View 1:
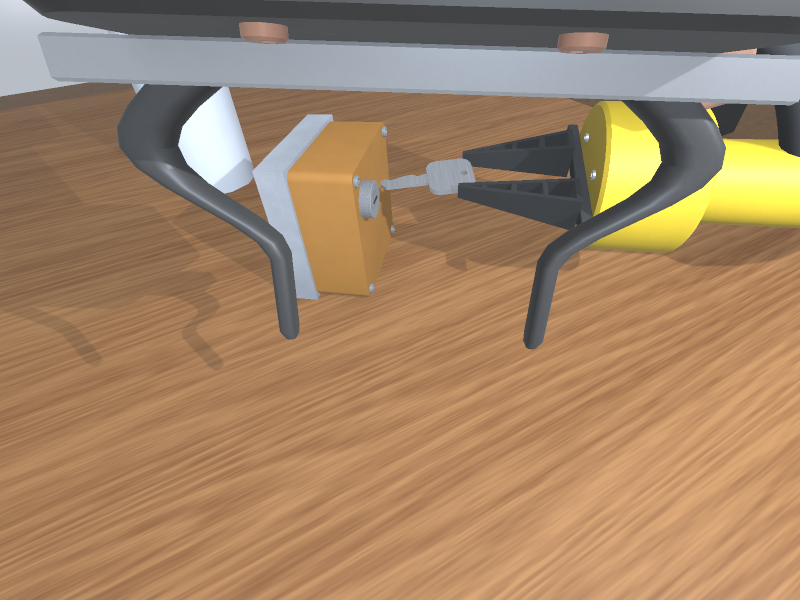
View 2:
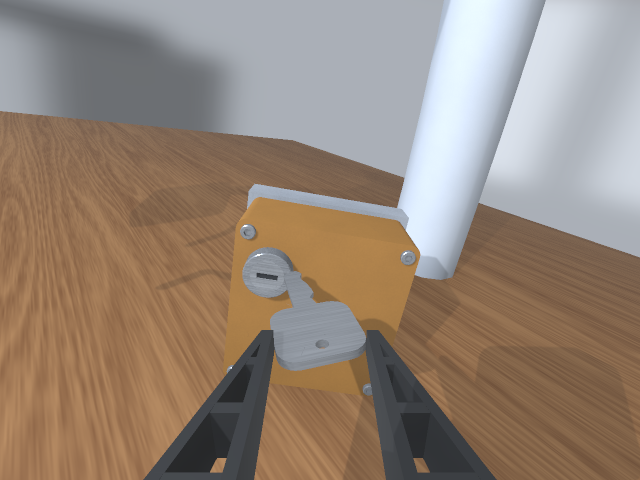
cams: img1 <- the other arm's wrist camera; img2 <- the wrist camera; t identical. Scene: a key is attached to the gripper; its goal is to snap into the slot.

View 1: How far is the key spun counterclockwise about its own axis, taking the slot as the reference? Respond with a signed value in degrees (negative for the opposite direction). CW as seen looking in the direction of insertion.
13
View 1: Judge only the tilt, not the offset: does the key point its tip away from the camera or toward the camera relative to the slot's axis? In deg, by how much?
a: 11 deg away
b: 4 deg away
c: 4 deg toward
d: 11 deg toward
d
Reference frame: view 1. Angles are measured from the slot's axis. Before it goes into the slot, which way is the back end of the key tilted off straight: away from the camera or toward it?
The back end is tilted 11° away from the camera.
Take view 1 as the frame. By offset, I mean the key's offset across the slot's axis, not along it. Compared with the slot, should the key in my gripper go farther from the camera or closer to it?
It should go closer to the camera.
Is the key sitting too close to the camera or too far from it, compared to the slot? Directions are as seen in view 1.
Too far
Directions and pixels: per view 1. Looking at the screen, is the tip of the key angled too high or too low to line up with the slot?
Too low
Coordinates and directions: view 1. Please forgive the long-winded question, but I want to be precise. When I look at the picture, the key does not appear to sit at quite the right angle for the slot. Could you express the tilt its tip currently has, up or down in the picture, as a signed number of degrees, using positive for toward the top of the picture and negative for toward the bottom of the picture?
-9°
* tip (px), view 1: [380, 184]
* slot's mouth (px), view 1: [375, 199]
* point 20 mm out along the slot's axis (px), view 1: [409, 201]
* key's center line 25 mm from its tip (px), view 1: [422, 179]
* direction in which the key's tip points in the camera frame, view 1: [-0.99, 0.12, 0.01]
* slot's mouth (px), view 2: [267, 276]
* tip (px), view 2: [293, 273]
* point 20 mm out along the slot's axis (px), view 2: [259, 301]
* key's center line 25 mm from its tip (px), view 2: [305, 304]
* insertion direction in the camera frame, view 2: [0.00, -0.37, 0.93]
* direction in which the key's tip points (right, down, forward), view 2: [-0.25, -0.35, 0.90]
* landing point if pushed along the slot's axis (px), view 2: [293, 272]
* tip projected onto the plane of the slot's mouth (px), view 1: [378, 184]
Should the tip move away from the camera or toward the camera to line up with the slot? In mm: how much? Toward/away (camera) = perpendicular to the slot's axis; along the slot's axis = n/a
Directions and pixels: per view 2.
4.8 mm away
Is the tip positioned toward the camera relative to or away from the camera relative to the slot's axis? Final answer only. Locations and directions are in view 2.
toward
